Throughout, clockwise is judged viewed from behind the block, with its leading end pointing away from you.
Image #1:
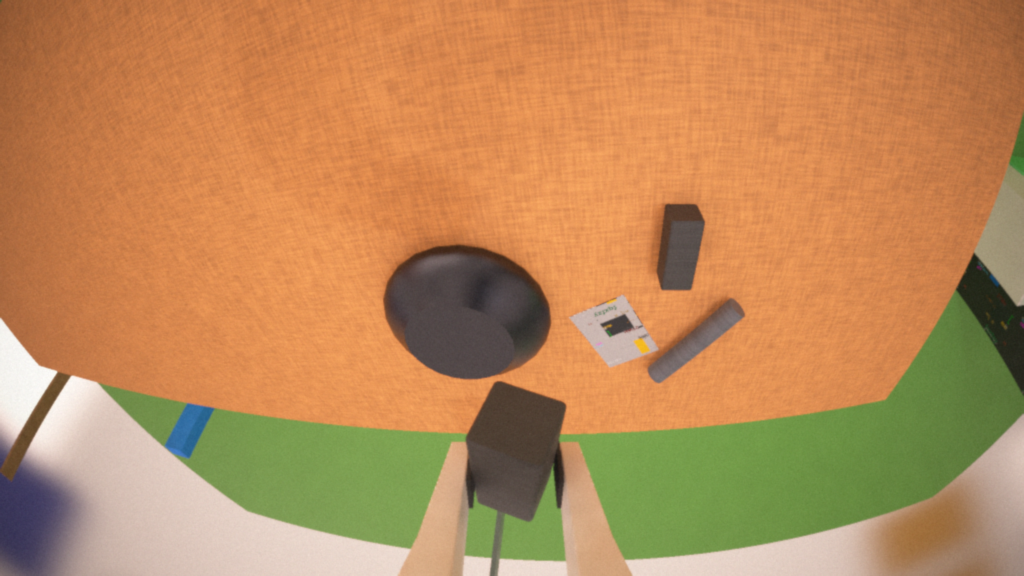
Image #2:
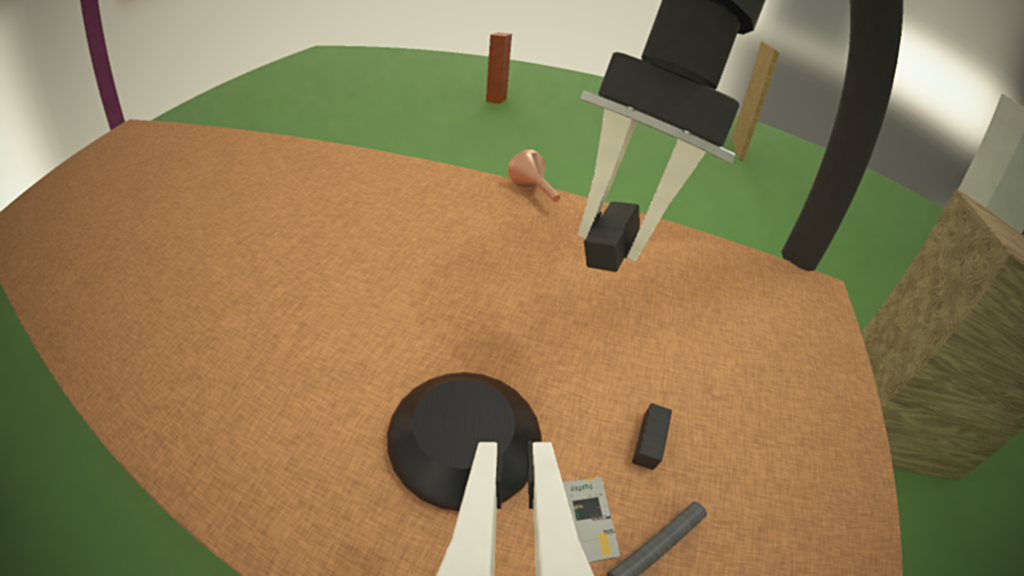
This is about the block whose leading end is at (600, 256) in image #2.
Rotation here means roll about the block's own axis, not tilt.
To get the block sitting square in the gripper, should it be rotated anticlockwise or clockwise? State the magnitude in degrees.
Anticlockwise, 22°
